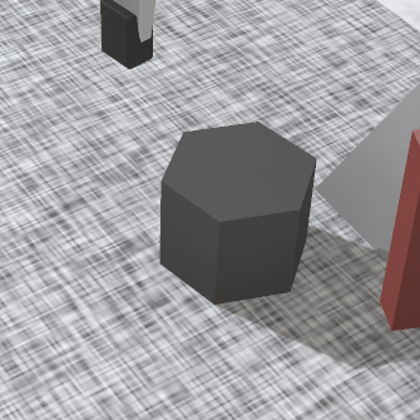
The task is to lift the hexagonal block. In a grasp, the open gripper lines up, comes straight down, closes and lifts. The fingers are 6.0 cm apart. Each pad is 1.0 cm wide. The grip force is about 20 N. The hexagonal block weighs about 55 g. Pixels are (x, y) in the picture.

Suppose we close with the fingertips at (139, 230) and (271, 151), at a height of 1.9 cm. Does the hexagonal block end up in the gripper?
Yes.
